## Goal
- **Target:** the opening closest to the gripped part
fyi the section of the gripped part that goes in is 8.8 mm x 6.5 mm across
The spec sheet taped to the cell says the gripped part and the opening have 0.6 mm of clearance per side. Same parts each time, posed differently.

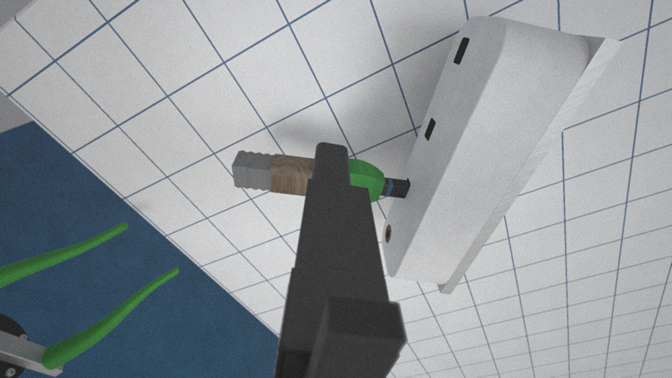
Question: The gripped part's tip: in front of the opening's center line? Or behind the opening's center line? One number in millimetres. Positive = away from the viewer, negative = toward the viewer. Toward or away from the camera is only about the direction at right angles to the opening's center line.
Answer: -1.4
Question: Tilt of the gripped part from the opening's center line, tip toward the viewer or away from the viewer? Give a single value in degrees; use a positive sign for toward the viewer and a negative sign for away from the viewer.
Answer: 1

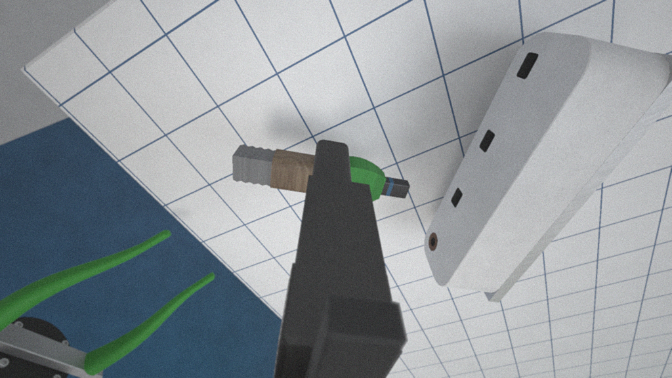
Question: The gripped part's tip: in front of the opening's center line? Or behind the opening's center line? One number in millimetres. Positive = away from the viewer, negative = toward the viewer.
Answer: 0.0
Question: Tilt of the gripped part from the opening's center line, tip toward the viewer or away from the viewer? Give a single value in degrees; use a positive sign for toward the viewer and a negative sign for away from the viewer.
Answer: 0

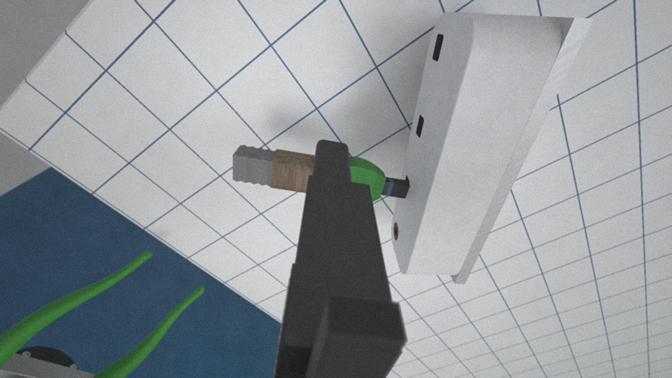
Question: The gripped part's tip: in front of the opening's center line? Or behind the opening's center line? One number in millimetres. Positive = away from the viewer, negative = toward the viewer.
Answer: -3.6
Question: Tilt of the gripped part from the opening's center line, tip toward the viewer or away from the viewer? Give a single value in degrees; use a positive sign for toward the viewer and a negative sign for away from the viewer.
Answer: -3

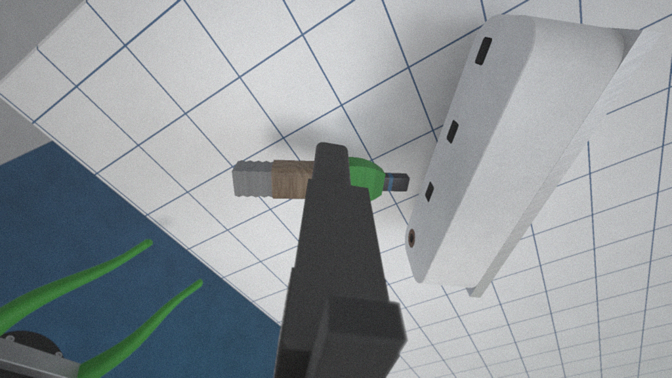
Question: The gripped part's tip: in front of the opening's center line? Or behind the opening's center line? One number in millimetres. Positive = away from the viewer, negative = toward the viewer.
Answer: 3.4
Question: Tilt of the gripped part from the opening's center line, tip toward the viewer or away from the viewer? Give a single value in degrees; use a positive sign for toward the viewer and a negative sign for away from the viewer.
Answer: -2

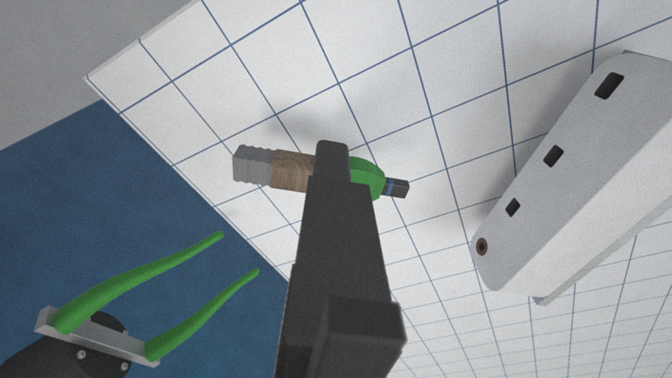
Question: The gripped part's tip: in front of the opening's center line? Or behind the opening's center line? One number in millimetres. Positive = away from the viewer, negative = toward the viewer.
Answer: 0.1
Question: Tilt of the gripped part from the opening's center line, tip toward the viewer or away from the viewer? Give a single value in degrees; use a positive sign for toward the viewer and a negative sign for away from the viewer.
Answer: 0

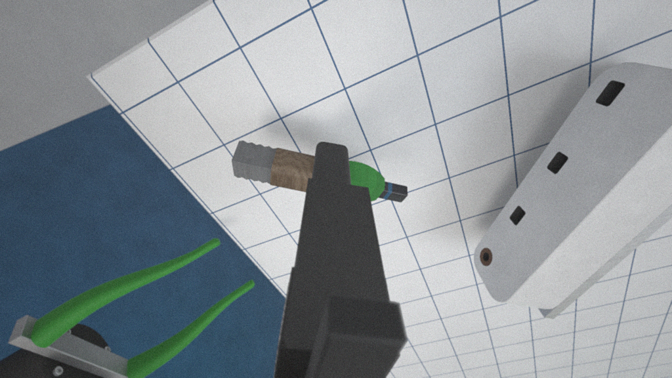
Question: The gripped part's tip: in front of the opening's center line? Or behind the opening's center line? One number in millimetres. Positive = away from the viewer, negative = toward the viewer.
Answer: 3.9
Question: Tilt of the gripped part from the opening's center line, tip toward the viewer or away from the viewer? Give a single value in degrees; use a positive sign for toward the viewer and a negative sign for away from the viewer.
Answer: -1

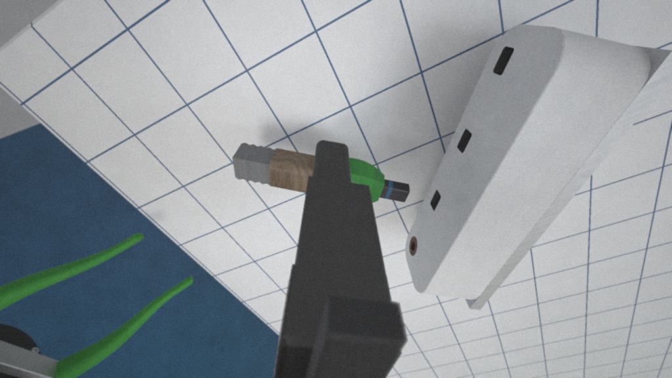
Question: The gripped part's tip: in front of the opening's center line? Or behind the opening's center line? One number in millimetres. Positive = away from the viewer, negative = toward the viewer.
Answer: 1.8
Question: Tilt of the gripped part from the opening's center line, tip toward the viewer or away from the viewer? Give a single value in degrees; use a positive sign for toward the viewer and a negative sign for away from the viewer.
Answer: 5

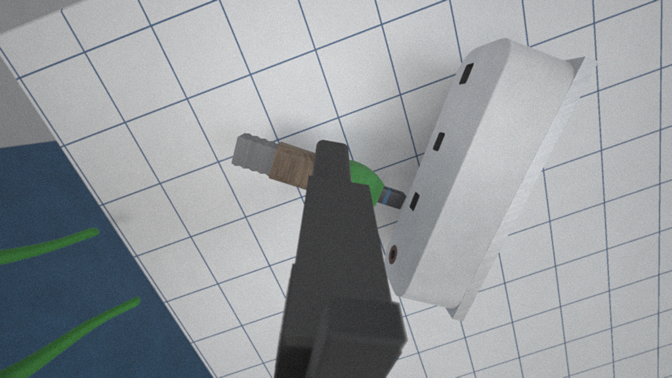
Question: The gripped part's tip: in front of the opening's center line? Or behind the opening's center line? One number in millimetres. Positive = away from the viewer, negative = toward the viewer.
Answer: -0.2
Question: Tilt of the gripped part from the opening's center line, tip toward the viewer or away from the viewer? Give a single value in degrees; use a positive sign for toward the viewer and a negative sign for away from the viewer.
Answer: -1
